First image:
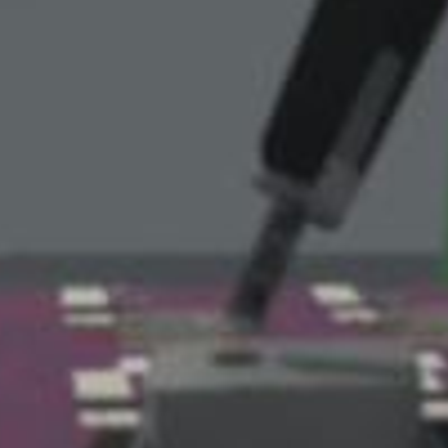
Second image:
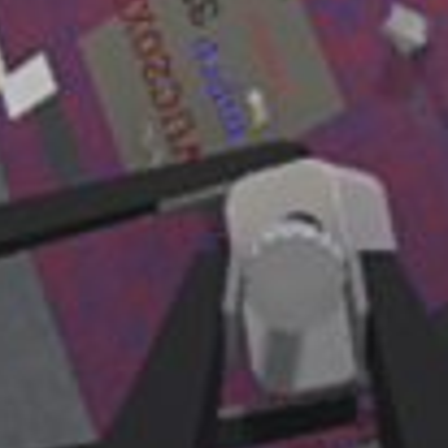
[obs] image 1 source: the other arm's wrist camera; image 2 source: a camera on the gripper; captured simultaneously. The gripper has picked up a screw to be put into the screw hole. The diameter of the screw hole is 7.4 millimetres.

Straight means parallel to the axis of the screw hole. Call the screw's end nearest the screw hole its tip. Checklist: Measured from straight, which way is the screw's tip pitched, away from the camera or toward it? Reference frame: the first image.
The tip is pitched 23.2° toward the camera.
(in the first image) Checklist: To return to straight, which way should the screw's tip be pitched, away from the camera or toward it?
The tip should be pitched 23.2° away from the camera.
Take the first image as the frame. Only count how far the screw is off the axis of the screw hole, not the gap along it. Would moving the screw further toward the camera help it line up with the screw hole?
Yes
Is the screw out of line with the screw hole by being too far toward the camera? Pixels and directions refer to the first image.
No
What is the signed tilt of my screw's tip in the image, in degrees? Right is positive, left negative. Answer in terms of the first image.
-25.1°
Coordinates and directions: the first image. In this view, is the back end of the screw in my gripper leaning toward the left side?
No
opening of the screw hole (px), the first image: [239, 357]
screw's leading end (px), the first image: [241, 323]
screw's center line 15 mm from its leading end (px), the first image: [284, 223]
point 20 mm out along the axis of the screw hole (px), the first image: [235, 211]
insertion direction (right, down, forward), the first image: [0.01, 0.95, 0.33]
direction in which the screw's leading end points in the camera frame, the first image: [-0.38, 0.92, -0.10]
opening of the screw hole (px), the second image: [299, 238]
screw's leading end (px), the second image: [294, 236]
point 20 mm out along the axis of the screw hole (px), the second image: [235, 229]
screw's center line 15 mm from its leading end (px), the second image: [294, 263]
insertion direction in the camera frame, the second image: [0.43, 0.07, 0.90]
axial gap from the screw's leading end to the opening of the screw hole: 4.3 mm
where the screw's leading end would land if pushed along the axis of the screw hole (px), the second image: [306, 238]
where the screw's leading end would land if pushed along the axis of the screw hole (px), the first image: [242, 354]
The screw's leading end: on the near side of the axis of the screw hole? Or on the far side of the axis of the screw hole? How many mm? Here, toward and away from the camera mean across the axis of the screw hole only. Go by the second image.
1.3 mm to the near side
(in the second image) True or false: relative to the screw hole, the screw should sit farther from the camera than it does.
True
